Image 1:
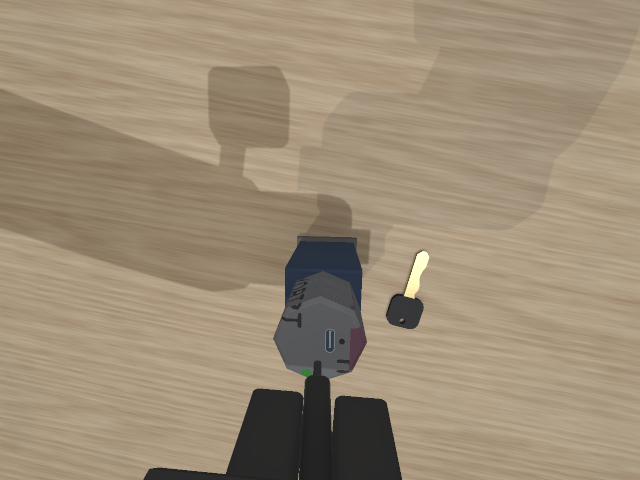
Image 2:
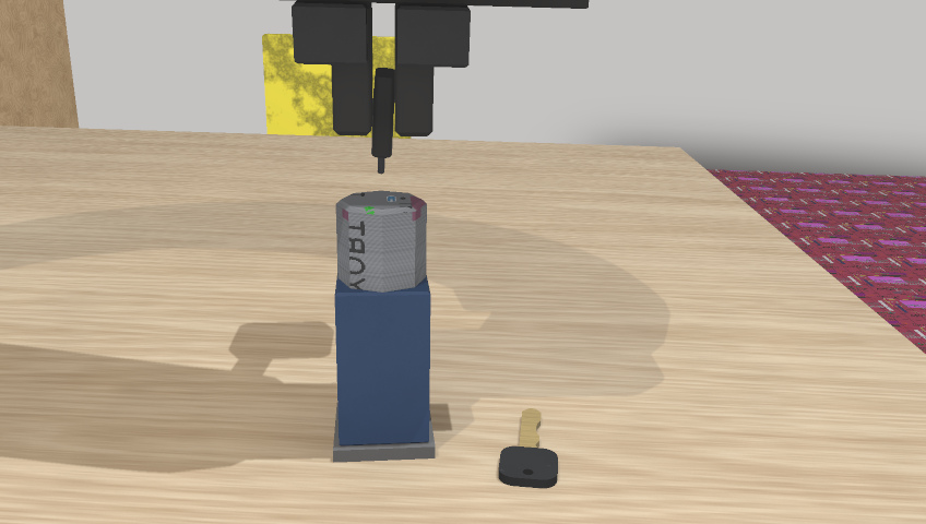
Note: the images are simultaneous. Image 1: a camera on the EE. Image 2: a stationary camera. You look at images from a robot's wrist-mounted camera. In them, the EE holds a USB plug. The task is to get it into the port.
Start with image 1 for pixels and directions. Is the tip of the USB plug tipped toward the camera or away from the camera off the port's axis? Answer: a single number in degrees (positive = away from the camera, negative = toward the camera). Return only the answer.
-13
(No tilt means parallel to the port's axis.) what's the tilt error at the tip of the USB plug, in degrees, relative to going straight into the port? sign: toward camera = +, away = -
+13°
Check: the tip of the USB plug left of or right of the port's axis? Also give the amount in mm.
left, 4 mm
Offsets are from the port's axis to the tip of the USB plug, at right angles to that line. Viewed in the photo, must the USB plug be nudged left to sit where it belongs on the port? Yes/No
No
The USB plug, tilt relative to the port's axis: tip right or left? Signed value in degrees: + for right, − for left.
-3
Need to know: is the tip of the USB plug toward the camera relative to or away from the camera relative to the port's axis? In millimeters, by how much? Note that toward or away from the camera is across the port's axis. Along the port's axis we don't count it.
away, 3 mm
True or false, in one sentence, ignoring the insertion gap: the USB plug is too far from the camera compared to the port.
True, it is too far from the camera.
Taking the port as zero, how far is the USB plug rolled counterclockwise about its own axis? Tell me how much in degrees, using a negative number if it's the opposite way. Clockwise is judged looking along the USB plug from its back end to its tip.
-2
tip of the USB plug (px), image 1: [317, 369]
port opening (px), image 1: [329, 340]
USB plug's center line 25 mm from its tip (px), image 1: [315, 455]
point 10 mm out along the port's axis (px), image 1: [329, 357]
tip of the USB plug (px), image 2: [381, 169]
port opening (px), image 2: [391, 198]
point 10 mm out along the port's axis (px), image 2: [391, 172]
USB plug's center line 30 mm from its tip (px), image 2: [384, 90]
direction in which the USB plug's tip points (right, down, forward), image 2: [-0.09, 0.86, 0.51]
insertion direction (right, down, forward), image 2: [-0.02, 0.95, 0.31]
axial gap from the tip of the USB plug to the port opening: 12 mm
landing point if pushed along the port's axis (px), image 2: [381, 201]
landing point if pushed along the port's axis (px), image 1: [319, 348]
